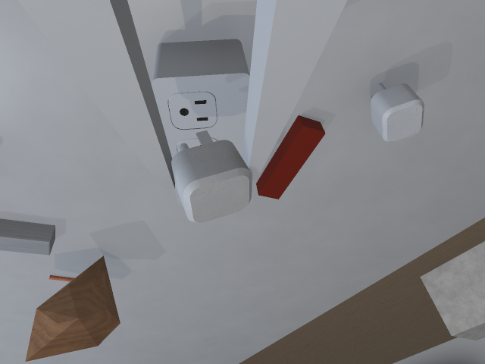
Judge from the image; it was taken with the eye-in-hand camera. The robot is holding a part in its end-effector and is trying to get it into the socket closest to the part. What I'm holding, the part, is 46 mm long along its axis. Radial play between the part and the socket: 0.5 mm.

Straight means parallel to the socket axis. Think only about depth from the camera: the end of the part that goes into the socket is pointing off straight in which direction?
Away from the camera

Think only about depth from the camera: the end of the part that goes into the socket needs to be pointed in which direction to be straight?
Toward the camera

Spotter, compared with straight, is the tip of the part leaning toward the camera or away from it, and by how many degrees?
Away from the camera, 2°

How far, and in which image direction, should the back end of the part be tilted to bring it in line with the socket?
16° to the left

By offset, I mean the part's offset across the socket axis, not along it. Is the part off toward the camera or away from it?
toward

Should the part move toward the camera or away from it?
away
